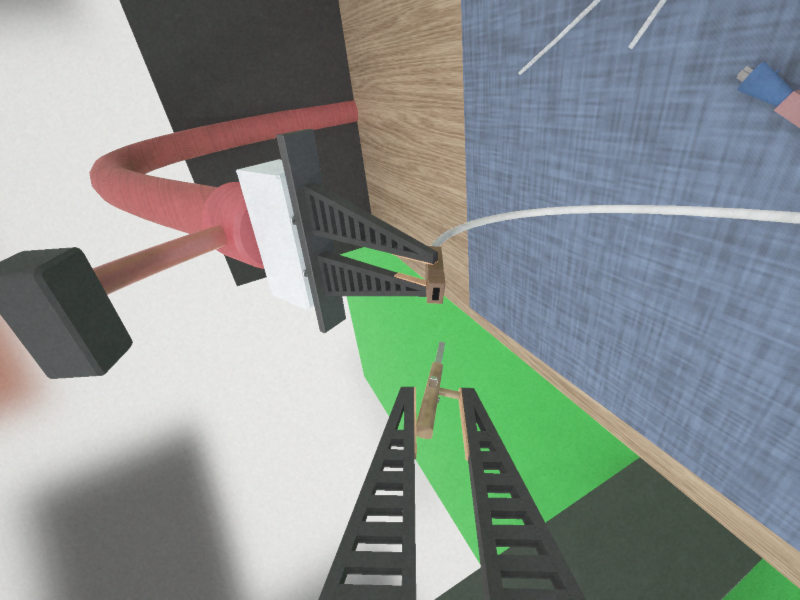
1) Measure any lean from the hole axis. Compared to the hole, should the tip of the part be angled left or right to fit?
Left.

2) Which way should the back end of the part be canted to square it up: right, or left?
It should be canted right.

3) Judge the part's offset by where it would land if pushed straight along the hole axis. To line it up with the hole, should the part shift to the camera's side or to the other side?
the camera's side

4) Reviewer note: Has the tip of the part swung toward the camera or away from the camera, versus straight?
The tip has swung 8° toward the camera.

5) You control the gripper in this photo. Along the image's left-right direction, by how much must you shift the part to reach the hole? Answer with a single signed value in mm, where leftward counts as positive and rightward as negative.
+0.7 mm

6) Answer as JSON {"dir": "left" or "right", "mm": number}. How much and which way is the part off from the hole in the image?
{"dir": "right", "mm": 0.7}
